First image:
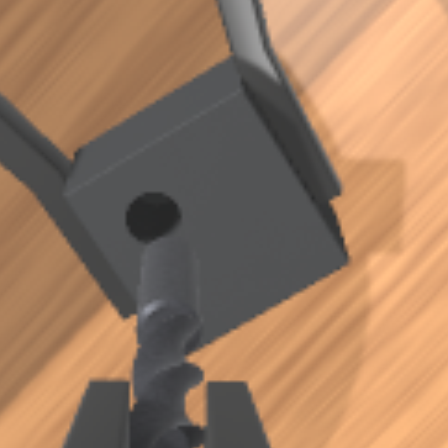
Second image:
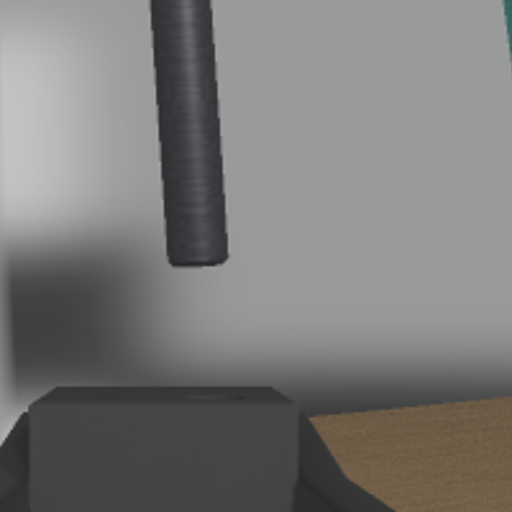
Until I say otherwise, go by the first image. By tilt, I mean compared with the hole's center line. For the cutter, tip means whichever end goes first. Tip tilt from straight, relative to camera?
7° away from the camera.

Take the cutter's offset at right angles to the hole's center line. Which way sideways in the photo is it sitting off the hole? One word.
right

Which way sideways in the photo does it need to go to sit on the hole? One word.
left

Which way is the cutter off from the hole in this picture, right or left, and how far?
Right, 3.0 mm
